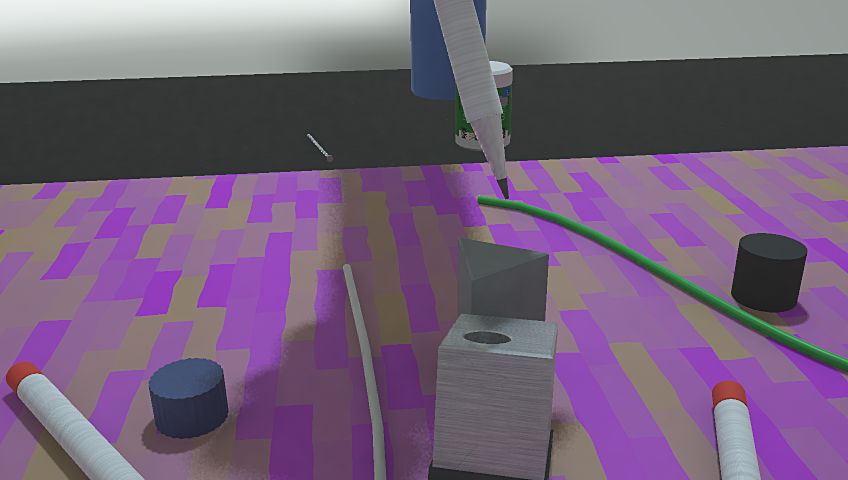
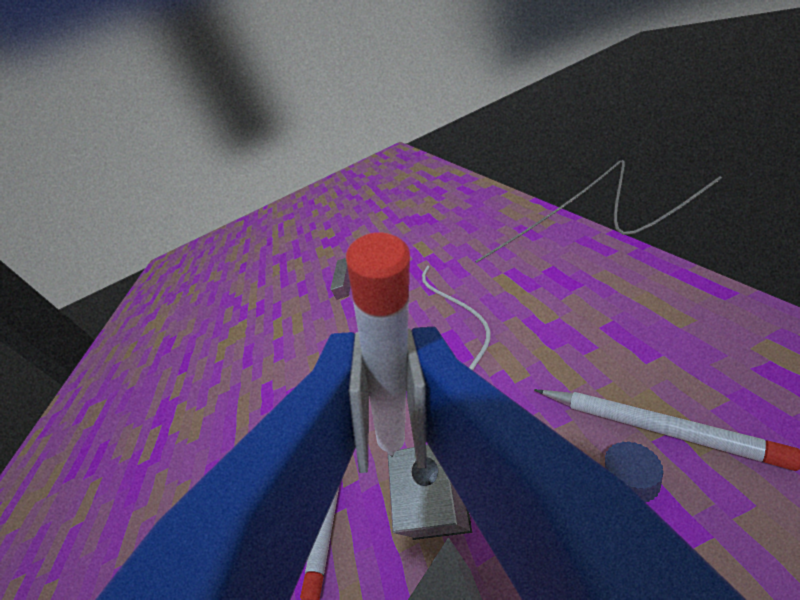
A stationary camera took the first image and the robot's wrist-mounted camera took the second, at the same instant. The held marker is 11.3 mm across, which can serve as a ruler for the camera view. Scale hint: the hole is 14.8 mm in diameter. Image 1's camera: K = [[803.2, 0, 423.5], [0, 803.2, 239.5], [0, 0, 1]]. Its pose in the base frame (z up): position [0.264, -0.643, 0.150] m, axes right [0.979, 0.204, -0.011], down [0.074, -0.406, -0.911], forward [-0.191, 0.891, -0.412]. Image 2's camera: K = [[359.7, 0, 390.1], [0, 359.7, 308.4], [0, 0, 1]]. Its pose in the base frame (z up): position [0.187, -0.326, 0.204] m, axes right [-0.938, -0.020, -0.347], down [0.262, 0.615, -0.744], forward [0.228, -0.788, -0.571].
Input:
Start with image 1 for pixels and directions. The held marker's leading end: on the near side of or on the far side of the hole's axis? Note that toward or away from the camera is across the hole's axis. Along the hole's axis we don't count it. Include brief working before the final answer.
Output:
Image 1: leading end at (507, 198), hole at (487, 336)
Image 2: leading end at (391, 455), hole at (424, 470)
Let g be the gap along the axis, d the offset away from image 1's camera, and s the offset to the right in image 1
s ≈ 3.6 mm
In image 1 it looks 42.2 mm out along the axis: 0.96 g + 0.27 d = 42.2
In image 2 it looks 15.5 mm out along the axis: 0.32 g - 0.71 d + 0.62 s = 15.5
Solving: g = 43.7 mm, d = 1.0 mm
Final answer: Far side
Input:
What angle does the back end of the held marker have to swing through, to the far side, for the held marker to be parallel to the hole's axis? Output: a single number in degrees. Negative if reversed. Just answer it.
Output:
-2
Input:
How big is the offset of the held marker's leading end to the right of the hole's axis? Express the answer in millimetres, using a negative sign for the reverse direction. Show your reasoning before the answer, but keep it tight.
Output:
Leading end at (507, 198), hole at (487, 336)
Gap along the axis ≈ 43.5 mm
Pushed straight in, it lands at (498, 336)
Its miss has a component of 11.5 px right
Scale that way ≈ 3.2 px/mm
Offset = 11.5 / 3.2 = 3.6 mm
Final answer: 3.6
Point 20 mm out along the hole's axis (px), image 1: (490, 274)
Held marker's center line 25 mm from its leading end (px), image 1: (485, 119)
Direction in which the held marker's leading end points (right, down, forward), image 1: [0.27, 0.96, 0.09]
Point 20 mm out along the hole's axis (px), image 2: (413, 462)
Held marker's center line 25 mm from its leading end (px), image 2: (390, 437)
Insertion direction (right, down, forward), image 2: [0.34, 0.55, 0.76]
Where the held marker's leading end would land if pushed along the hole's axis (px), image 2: (418, 474)
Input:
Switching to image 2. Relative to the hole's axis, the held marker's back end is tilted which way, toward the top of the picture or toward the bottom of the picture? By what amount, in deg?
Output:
1° up
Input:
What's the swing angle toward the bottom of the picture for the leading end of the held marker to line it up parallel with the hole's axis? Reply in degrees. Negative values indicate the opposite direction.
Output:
-1
